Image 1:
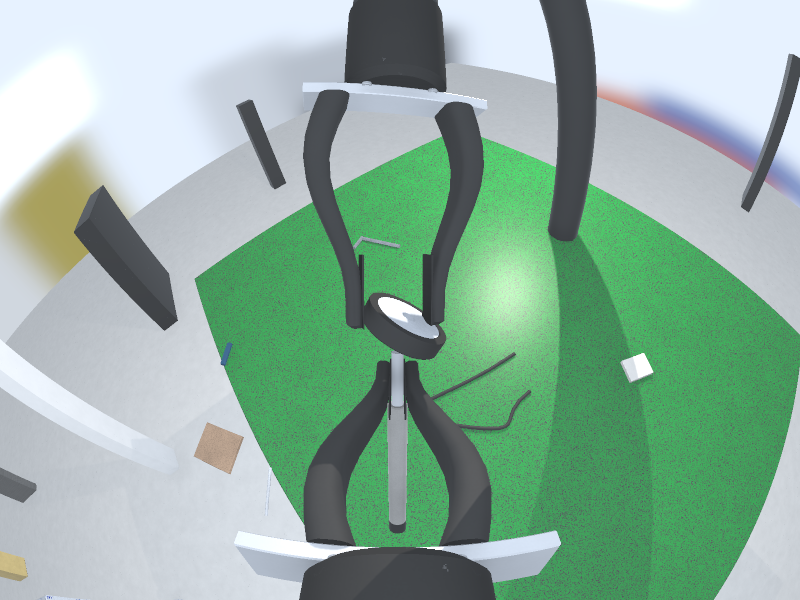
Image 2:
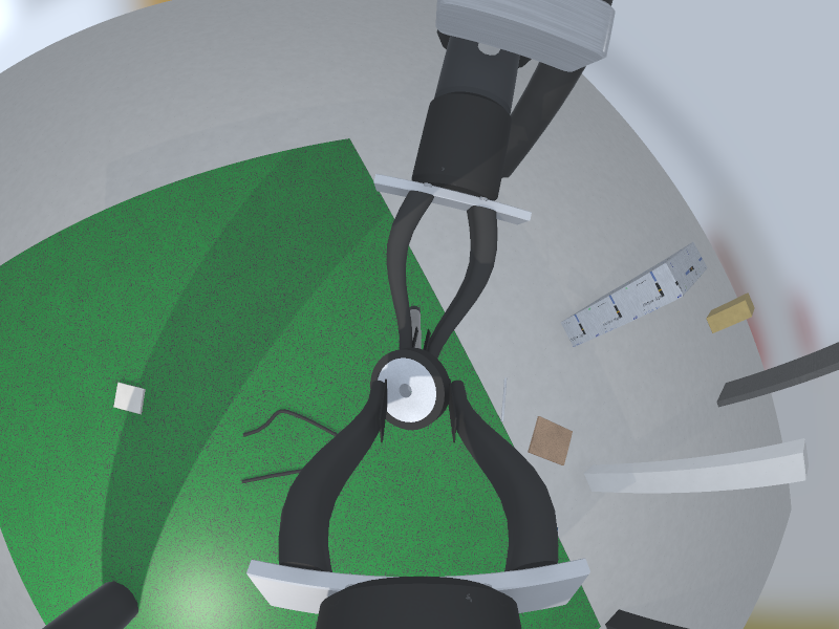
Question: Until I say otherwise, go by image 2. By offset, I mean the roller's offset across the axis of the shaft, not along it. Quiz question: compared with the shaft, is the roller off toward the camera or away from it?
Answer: Toward it
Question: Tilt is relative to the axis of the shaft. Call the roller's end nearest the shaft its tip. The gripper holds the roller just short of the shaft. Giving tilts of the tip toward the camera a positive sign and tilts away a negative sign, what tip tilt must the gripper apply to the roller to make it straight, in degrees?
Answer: +17°
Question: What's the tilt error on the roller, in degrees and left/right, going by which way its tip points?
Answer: 26° right
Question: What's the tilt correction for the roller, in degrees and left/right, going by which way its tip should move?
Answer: 26° left
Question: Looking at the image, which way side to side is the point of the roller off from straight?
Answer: Right
